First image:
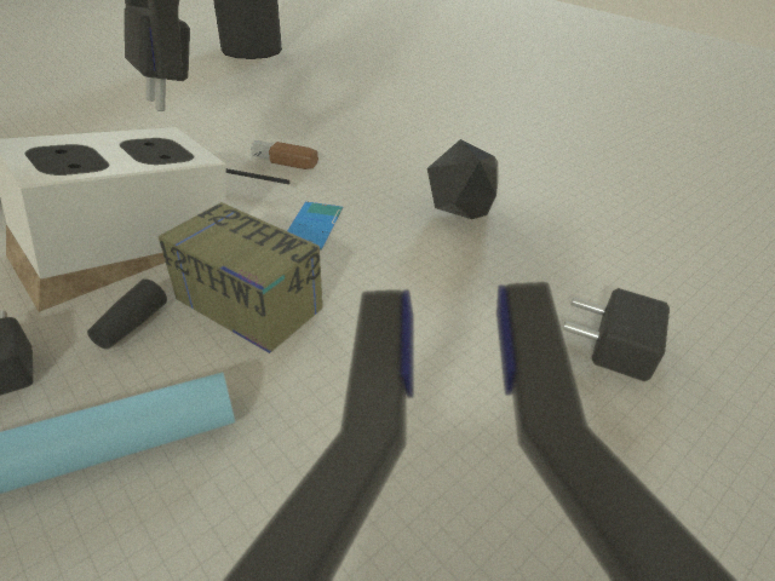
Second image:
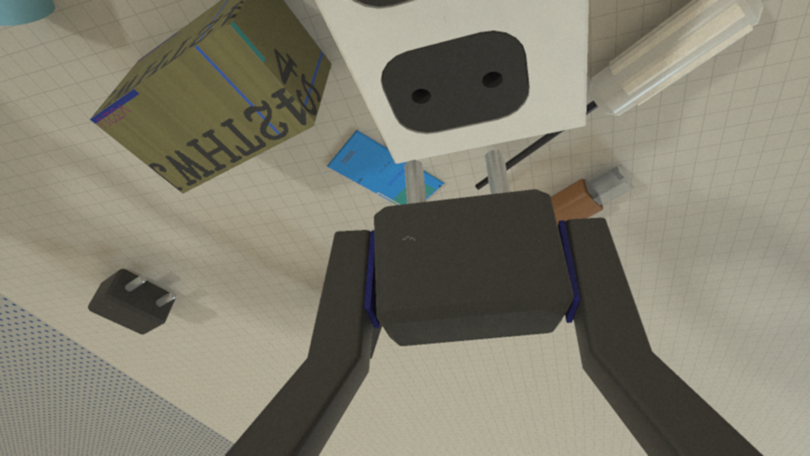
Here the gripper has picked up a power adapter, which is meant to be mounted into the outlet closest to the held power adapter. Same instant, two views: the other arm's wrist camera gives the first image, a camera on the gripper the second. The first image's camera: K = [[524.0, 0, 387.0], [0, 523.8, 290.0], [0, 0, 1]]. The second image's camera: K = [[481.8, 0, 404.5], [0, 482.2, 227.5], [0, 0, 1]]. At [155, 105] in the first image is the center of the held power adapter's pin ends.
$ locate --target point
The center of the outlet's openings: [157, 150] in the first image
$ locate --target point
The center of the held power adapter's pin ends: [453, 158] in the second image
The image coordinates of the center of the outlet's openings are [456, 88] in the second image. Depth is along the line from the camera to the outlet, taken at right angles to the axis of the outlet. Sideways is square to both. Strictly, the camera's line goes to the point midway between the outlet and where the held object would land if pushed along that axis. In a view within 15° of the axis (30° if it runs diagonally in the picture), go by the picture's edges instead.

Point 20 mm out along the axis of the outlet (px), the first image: [154, 111]
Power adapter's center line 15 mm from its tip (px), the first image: [155, 73]
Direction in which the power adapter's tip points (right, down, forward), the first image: [-0.22, 0.86, 0.46]
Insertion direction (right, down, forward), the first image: [-0.17, 0.83, 0.54]
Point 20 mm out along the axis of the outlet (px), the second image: [461, 145]
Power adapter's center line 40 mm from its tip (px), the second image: [474, 324]
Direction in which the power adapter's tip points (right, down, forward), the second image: [-0.06, -0.88, 0.46]
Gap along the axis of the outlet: 23.7 mm
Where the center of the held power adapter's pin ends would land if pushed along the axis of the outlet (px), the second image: [448, 89]
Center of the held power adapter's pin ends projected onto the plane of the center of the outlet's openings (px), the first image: [158, 151]
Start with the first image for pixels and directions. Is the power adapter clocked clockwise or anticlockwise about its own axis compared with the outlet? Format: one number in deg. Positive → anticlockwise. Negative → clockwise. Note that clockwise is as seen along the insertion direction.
-9
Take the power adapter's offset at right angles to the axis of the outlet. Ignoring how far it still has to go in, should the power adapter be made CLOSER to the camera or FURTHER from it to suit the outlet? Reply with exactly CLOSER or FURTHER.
FURTHER
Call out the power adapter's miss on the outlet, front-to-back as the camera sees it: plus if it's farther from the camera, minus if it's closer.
-2.0 mm
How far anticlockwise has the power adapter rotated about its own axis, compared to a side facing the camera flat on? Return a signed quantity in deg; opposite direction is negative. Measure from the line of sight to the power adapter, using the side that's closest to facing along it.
14
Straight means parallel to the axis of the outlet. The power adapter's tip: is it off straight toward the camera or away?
Toward, by 3°.
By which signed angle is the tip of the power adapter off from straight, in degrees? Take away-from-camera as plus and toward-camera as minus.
-3°
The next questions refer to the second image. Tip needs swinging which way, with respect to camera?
Away from the camera.
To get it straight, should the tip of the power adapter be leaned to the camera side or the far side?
Lean it 5° to the far side.
